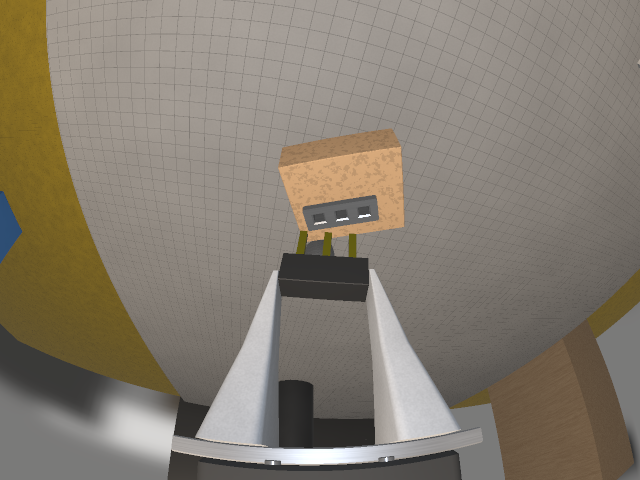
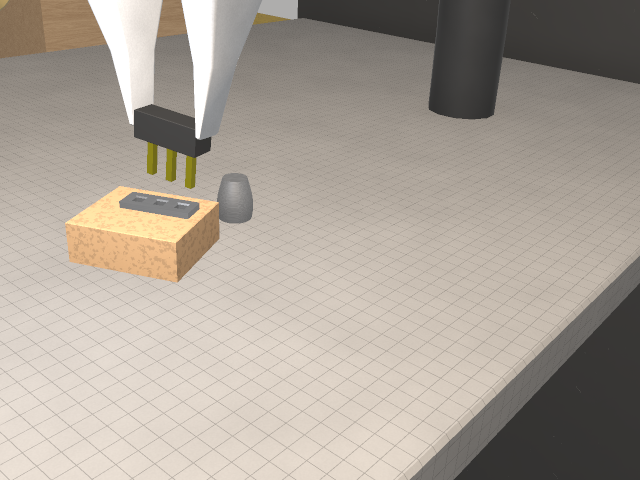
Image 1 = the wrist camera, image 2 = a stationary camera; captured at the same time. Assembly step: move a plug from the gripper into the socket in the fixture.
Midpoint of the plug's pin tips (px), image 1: [328, 234]
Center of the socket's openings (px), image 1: [341, 215]
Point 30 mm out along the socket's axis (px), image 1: [345, 258]
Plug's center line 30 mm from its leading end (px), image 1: [323, 283]
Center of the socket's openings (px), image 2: [159, 202]
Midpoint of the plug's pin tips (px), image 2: [170, 179]
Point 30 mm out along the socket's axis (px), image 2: [156, 147]
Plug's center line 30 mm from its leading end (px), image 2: [172, 123]
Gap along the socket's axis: 1.38 cm
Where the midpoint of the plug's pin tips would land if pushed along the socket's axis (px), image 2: [171, 204]
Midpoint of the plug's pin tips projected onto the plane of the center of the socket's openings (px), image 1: [327, 216]
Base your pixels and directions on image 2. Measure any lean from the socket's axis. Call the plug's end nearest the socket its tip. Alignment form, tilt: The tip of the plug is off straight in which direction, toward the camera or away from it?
The tip is off straight by 3° away from the camera.
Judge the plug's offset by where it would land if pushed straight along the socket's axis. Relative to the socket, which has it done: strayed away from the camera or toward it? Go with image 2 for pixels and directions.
toward
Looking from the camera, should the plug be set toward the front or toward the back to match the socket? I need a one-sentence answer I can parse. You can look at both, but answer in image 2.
It should be set toward the back.
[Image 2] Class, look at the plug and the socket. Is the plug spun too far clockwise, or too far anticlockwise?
clockwise
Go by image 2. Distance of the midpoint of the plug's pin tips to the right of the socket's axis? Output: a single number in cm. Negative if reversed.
0.62
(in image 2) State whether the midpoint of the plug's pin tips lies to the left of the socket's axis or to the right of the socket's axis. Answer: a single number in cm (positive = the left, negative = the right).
-0.62
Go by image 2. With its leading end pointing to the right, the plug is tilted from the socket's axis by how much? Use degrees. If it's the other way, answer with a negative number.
-4
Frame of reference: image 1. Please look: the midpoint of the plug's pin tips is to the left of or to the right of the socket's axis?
Left
